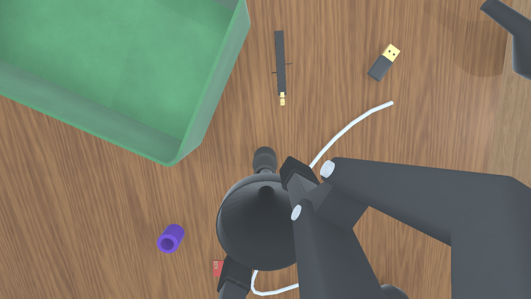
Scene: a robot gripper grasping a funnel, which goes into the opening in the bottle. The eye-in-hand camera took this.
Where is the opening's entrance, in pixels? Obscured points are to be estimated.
(264, 176)

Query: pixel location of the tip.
(266, 174)

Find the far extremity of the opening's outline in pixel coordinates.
(264, 184)

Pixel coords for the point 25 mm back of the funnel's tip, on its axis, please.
(266, 186)

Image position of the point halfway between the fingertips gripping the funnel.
(265, 216)

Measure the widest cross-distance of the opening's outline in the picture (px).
18

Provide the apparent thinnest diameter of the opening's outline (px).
17

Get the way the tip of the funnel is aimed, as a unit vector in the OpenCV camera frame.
[0.00, -0.23, 0.97]

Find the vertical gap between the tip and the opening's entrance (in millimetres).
0

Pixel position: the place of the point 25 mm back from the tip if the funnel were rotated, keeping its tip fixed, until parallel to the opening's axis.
(266, 186)

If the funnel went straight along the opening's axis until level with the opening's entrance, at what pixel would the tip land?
(266, 174)

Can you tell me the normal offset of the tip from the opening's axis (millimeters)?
2
